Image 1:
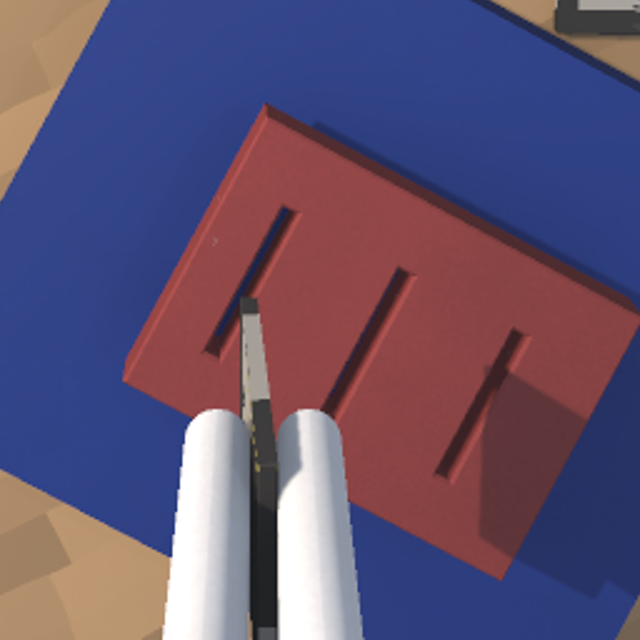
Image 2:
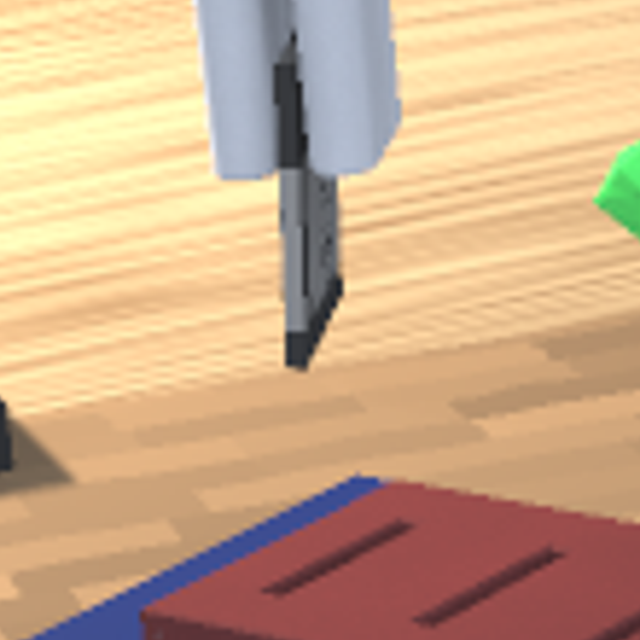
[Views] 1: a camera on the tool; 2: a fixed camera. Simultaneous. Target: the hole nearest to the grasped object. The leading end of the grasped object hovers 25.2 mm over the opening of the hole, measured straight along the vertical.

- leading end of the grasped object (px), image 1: (248, 390)
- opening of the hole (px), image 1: (251, 284)
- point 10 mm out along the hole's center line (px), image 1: (253, 319)
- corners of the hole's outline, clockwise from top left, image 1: (283, 207), (298, 215), (219, 360), (205, 352)
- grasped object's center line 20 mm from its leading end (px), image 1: (259, 500)
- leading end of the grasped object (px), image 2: (315, 333)
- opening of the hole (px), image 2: (343, 556)
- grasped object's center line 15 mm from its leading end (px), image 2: (309, 194)
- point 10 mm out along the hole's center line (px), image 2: (336, 467)
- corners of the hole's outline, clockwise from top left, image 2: (263, 590), (402, 519), (420, 522), (281, 594)
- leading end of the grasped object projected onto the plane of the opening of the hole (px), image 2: (333, 560)
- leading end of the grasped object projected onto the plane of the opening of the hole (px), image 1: (246, 292)
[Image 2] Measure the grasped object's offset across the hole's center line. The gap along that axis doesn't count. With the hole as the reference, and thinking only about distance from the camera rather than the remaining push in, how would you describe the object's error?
Closer to the camera than the target
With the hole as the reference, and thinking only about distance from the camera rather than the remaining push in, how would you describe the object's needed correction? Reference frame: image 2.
Further from the camera
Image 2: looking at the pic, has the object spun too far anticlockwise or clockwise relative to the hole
anticlockwise
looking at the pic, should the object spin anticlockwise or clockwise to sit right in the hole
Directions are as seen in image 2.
clockwise
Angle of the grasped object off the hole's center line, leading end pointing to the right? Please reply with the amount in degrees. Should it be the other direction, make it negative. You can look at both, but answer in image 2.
-2
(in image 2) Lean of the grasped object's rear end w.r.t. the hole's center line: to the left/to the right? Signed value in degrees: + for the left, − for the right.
-2
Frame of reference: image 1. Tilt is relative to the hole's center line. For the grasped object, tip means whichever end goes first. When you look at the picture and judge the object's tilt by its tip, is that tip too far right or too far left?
The tip is too far left.
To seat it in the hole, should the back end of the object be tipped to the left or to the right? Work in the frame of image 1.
left
